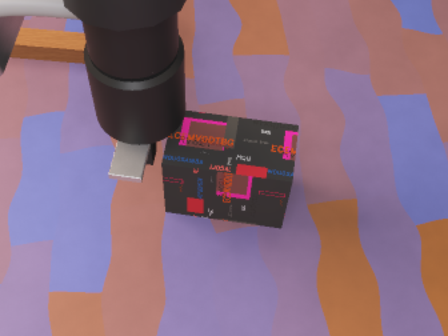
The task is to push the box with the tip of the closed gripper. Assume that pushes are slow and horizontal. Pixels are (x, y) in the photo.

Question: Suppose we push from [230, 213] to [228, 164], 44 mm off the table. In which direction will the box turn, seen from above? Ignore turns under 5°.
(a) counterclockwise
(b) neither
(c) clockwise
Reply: b
